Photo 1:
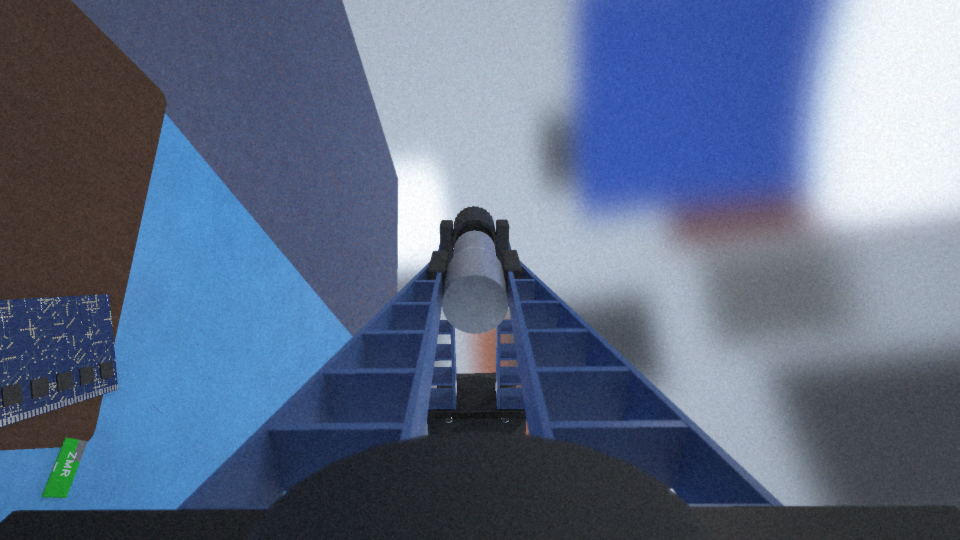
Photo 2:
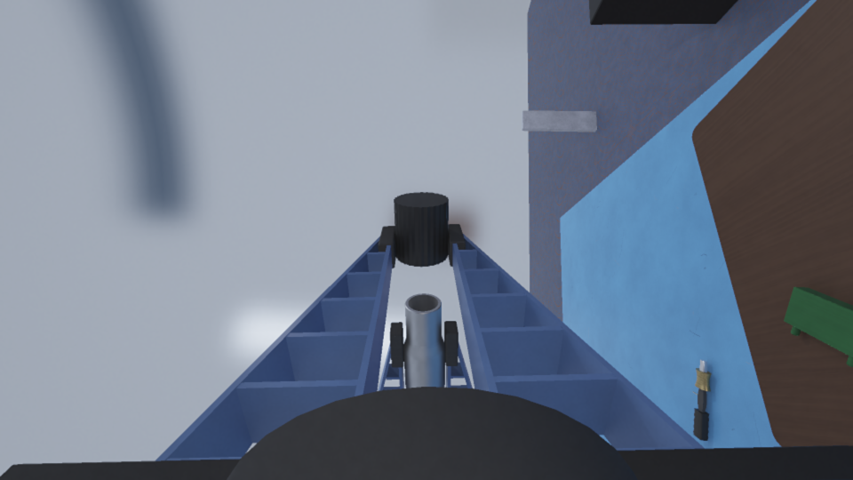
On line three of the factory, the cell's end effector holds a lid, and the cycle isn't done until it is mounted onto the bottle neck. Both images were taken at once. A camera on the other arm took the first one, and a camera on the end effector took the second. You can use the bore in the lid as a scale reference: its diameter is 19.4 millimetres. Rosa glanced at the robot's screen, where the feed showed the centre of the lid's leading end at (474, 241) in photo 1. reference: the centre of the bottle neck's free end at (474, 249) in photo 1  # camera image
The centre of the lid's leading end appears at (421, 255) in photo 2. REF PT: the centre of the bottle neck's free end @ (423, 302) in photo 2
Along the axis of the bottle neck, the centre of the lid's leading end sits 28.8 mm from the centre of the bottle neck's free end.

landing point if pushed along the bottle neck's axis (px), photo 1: (474, 263)
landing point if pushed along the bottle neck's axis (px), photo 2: (423, 309)

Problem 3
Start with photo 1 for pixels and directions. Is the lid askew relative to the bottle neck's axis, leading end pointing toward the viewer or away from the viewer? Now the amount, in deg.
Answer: away, 0.6 degrees
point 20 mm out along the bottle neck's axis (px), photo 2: (422, 266)

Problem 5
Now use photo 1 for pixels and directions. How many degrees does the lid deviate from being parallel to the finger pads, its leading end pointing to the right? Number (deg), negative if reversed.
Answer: 0.9

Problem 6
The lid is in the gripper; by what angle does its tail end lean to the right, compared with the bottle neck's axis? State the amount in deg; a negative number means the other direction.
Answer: -0.7

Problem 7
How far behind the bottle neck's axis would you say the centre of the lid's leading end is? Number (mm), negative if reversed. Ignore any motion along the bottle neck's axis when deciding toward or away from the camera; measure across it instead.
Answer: 6.3

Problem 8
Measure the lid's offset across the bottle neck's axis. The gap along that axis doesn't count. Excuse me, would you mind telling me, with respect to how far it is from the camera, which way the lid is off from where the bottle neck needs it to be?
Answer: Too far from the camera
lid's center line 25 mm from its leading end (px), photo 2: (421, 201)
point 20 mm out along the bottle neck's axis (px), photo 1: (474, 235)
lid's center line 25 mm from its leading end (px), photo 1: (473, 226)
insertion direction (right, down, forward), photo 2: [0.03, 0.92, 0.39]
